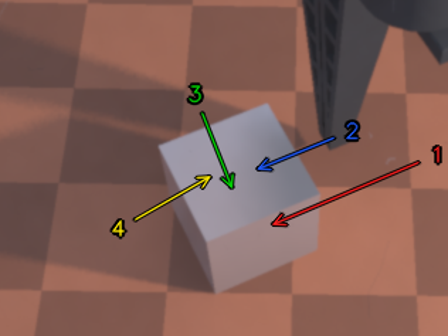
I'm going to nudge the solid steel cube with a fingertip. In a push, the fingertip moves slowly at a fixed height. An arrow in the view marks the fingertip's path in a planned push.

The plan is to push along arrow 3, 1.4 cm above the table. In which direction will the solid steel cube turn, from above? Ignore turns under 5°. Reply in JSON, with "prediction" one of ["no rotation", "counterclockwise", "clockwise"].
{"prediction": "no rotation"}
